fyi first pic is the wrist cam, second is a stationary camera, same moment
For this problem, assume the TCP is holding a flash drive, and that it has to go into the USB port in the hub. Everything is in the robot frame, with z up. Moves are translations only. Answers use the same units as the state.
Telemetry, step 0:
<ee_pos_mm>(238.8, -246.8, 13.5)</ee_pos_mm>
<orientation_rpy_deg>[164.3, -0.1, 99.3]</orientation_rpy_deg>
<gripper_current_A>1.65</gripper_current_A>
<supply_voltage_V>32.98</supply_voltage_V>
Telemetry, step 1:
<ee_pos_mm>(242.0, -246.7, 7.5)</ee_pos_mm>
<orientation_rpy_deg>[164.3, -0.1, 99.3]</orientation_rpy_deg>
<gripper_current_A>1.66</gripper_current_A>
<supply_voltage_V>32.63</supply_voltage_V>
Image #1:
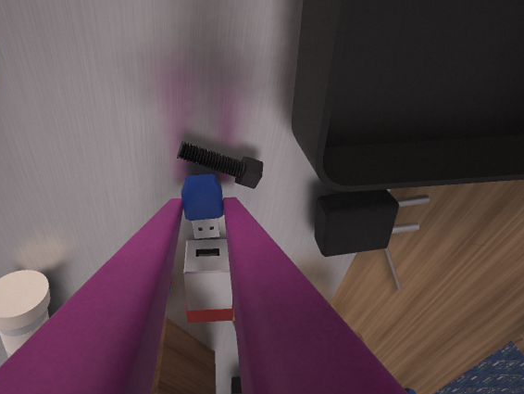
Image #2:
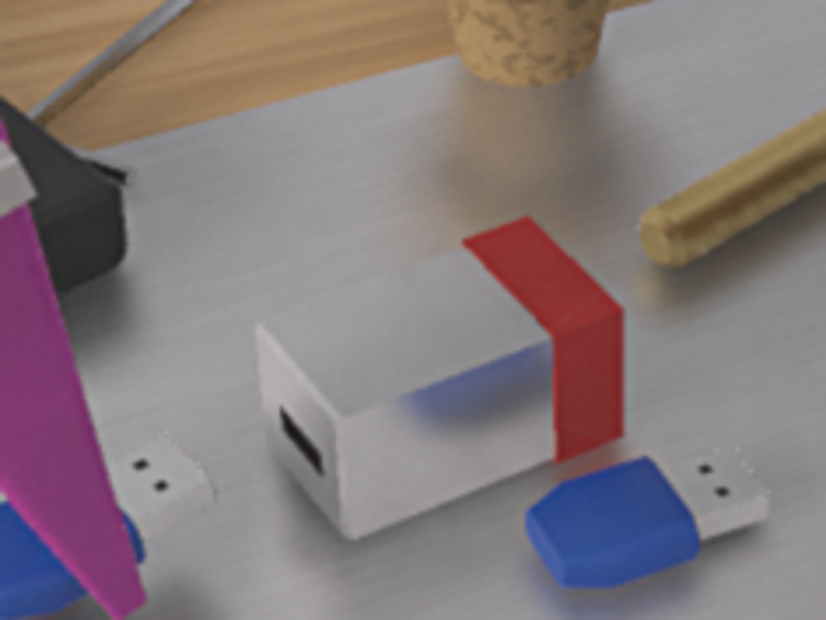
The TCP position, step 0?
(238.8, -246.8, 13.5)
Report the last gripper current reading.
1.66 A
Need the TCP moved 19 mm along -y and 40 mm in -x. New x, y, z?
(202.0, -265.7, 7.5)
